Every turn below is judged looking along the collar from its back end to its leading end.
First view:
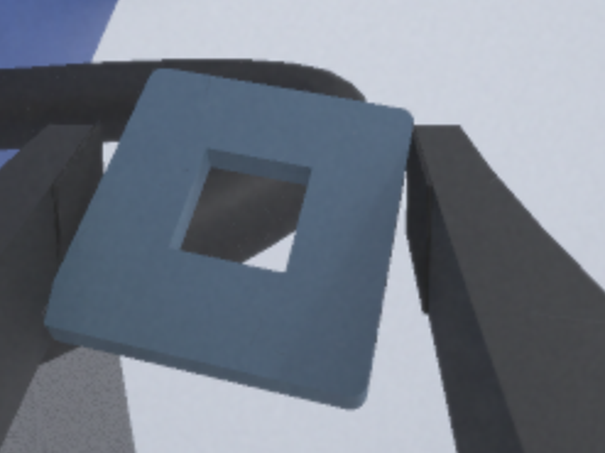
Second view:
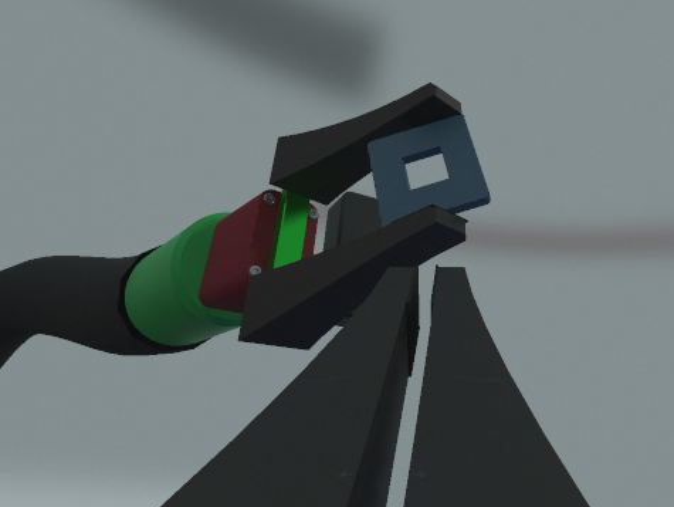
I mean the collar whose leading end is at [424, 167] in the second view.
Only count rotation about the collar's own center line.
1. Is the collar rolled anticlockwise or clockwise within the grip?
clockwise
